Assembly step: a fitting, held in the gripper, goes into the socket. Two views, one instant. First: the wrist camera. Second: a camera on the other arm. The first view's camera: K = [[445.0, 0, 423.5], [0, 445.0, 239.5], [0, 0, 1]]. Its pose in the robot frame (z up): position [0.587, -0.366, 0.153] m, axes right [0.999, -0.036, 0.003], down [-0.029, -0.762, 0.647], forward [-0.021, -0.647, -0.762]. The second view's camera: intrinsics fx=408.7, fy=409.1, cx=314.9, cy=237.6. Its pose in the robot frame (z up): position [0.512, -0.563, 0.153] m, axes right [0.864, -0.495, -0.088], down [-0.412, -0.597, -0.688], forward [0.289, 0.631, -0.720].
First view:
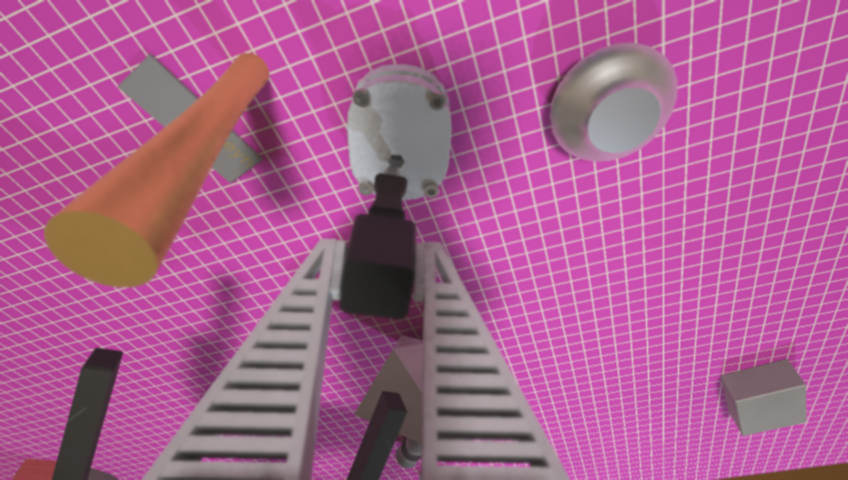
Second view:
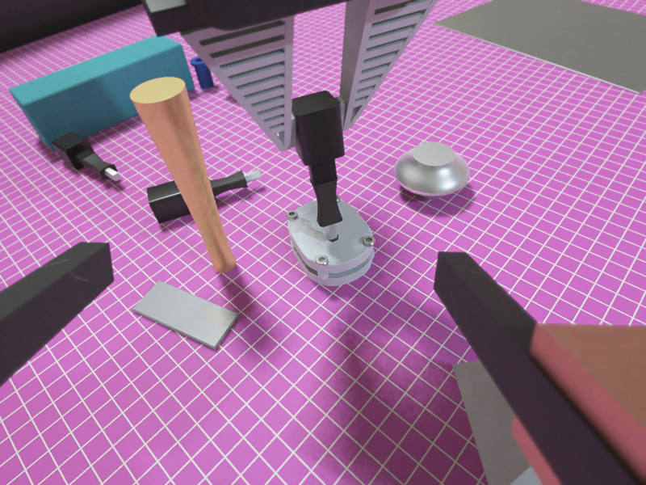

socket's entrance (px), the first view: x=396, y=161
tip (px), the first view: x=392, y=172
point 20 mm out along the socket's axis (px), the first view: x=393, y=193
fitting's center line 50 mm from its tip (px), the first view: x=381, y=257
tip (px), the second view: x=332, y=235
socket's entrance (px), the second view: x=332, y=237
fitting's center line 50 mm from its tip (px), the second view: x=317, y=136
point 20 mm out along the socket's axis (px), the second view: x=330, y=205
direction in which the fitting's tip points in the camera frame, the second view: [0.14, 0.75, 0.65]
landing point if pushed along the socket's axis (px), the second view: x=332, y=241
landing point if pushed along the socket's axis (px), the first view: x=392, y=166

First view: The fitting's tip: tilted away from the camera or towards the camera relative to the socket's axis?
away

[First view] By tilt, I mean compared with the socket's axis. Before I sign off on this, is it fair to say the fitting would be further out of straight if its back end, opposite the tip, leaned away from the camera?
No

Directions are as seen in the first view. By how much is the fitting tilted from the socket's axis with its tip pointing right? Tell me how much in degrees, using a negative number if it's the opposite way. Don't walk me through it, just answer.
1

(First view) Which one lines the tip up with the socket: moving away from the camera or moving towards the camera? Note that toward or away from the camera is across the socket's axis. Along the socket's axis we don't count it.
towards

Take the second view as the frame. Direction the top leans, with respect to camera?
Away from the camera.

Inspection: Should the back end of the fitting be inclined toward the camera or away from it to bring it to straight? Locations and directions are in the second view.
The back end should be inclined 5° toward the camera.

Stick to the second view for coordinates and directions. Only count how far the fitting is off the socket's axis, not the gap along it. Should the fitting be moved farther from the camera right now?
Yes

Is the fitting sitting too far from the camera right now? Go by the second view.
No
